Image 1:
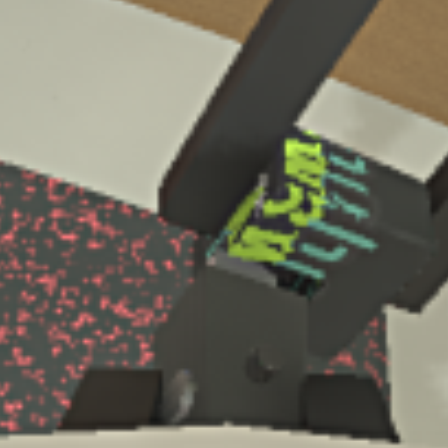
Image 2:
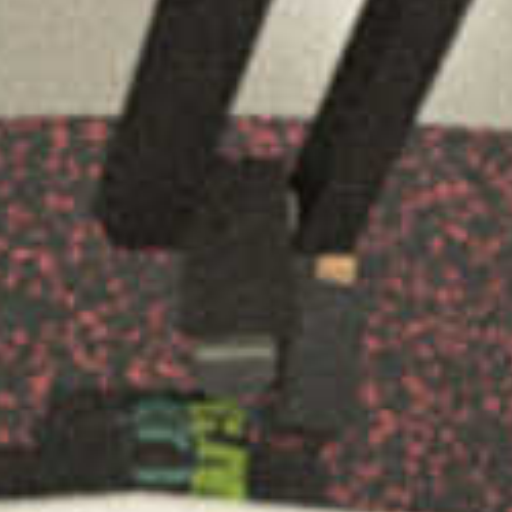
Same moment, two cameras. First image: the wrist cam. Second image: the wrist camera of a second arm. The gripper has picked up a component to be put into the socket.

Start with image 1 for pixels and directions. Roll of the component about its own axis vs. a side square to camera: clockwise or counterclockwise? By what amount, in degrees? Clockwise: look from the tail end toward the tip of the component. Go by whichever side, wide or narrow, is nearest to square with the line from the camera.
27.3° clockwise

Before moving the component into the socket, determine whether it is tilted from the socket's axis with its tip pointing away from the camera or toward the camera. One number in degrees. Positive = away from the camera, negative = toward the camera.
-2.1

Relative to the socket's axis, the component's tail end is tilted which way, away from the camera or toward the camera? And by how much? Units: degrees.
2.1° away

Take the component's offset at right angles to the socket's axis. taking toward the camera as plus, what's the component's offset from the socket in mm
+6.5 mm

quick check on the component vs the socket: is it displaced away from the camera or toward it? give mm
toward the camera, 6.5 mm

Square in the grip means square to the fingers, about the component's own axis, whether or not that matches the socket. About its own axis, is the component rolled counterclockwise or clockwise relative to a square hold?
Clockwise
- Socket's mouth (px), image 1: (276, 292)
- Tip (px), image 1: (228, 270)
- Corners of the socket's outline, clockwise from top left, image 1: (261, 258), (325, 282), (289, 323), (227, 301)
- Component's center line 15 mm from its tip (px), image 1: (228, 345)
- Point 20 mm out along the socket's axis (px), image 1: (278, 387)
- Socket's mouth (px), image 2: (167, 399)
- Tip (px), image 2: (233, 394)
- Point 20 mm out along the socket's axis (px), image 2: (169, 269)
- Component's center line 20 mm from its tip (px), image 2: (232, 262)
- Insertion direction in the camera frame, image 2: [-0.01, 0.97, 0.23]
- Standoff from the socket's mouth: 1.3 mm
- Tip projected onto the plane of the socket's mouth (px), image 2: (233, 402)
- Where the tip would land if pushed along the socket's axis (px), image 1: (228, 265)
